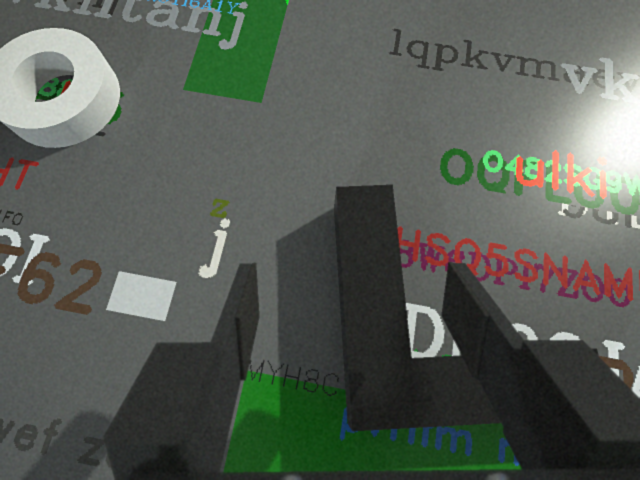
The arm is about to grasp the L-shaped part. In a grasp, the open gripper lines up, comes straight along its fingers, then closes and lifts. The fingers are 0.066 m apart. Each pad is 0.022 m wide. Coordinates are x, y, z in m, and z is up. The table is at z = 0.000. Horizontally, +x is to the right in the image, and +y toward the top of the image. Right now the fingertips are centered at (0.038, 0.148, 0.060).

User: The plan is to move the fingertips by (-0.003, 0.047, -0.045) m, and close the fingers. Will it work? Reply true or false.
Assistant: true

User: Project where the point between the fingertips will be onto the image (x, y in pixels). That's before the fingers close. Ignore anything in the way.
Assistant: (334, 213)

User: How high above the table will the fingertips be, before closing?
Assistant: 0.014 m
